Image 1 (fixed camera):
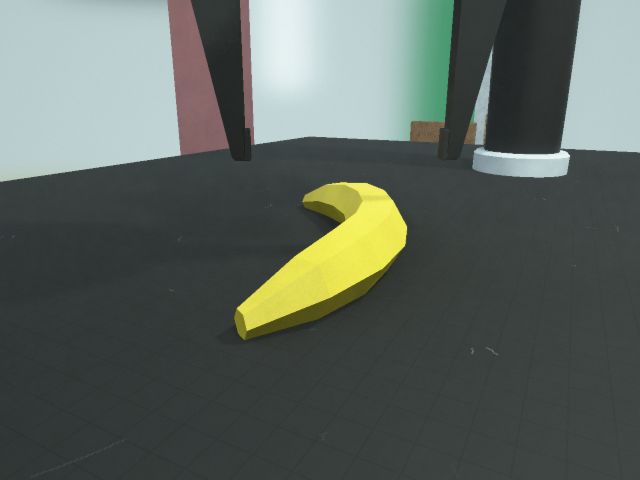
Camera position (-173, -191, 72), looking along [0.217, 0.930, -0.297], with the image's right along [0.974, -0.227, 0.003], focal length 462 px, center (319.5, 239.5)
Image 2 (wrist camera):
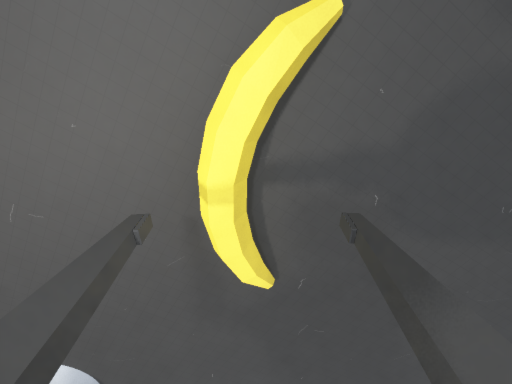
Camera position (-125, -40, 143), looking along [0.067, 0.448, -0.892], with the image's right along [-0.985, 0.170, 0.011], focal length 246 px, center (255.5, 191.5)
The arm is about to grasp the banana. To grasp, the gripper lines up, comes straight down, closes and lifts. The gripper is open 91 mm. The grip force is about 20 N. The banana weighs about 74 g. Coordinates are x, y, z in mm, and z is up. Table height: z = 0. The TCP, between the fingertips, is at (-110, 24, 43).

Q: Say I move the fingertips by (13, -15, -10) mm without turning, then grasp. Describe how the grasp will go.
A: The fingers miss it, and close on air.

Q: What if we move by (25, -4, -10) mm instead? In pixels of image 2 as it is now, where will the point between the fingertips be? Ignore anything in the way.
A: (197, 209)

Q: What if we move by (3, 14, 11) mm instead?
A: (245, 256)

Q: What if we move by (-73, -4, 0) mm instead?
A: (402, 187)

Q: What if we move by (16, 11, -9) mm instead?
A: (222, 230)

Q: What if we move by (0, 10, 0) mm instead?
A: (250, 235)

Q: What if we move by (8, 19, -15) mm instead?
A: (239, 234)
